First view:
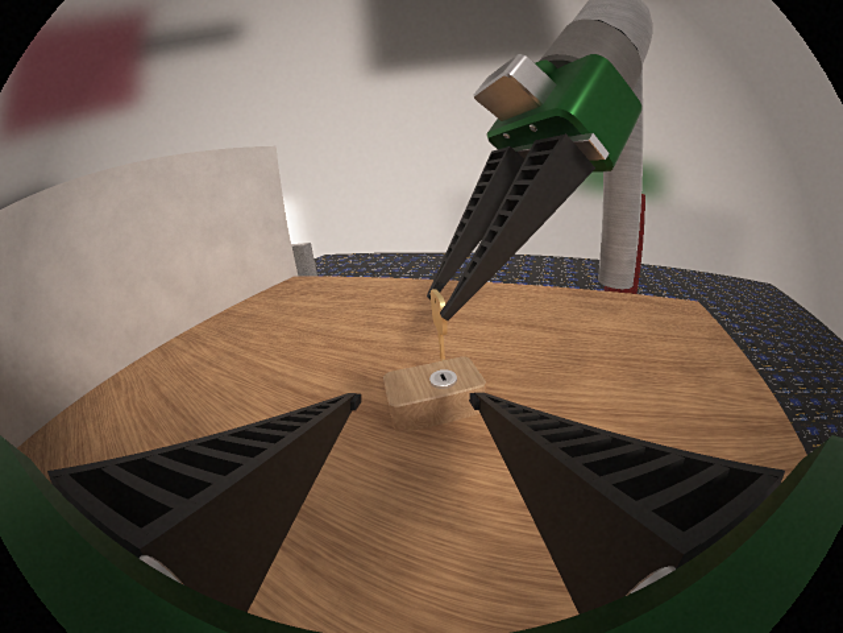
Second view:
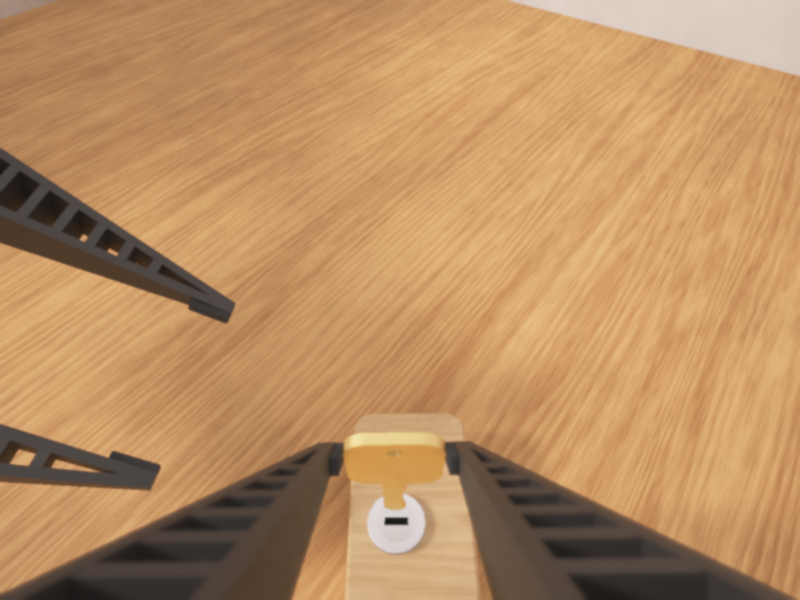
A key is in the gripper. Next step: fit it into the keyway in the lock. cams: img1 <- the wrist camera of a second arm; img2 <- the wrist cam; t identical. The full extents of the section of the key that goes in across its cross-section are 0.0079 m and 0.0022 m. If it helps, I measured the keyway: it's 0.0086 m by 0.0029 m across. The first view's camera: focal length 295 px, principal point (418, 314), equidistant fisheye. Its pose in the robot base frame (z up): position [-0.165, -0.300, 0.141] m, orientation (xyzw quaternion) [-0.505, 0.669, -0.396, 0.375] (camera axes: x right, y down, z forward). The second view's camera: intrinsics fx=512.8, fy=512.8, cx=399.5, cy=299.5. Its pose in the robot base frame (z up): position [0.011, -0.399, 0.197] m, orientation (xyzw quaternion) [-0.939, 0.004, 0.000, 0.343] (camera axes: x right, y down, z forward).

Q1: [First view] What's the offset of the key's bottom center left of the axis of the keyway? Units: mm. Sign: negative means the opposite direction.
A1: 0

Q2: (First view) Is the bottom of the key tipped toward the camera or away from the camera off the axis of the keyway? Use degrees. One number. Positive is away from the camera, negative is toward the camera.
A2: 0

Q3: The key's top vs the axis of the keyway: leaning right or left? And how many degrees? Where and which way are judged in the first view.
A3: 0°
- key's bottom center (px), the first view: (442, 360)
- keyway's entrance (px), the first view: (443, 377)
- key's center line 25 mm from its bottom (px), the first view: (440, 329)
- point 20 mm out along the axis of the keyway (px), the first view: (441, 354)
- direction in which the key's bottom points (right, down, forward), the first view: [0.10, 0.91, 0.41]
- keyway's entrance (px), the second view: (396, 521)
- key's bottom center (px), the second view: (396, 507)
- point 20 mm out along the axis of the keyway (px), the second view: (395, 501)
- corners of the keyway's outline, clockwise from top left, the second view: (384, 517), (408, 516), (408, 525), (384, 525)
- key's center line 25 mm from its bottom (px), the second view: (395, 478)
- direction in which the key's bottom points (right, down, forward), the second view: [0.01, 0.64, 0.76]
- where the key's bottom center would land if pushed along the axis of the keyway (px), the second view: (396, 522)
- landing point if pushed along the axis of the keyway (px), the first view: (443, 377)
